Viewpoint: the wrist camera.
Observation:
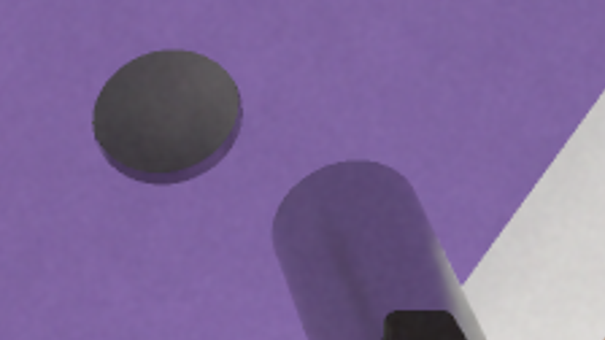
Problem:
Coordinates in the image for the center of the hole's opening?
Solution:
[167, 118]
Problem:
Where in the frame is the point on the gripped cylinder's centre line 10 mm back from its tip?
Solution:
[380, 305]
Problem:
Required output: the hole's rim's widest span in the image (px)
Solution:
152
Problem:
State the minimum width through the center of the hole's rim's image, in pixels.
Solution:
132
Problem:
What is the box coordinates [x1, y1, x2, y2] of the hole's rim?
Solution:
[93, 49, 242, 184]
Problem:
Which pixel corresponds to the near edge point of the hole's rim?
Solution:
[144, 54]
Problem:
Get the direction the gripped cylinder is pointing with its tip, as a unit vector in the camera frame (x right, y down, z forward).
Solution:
[-0.15, -0.59, 0.79]
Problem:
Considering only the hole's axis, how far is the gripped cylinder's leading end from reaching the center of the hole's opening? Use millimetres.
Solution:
16.2 mm
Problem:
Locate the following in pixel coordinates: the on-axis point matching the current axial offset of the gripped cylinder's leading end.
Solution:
[199, 225]
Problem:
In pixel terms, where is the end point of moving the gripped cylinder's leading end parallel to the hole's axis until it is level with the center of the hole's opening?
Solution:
[303, 119]
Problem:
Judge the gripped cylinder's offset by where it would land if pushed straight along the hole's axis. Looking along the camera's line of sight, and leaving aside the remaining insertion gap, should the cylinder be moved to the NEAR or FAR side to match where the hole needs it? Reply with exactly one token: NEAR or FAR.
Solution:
NEAR
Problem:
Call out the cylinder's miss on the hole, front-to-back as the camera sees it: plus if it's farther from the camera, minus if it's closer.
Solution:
+4.1 mm
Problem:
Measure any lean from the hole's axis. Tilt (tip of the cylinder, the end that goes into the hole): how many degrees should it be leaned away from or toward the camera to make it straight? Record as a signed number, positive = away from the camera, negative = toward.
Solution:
3°
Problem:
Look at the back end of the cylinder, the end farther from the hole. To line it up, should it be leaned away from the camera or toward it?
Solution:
Toward it
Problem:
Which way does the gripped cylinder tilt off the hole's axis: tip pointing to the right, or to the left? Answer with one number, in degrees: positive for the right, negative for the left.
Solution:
-1
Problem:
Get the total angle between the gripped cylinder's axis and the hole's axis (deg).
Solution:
3
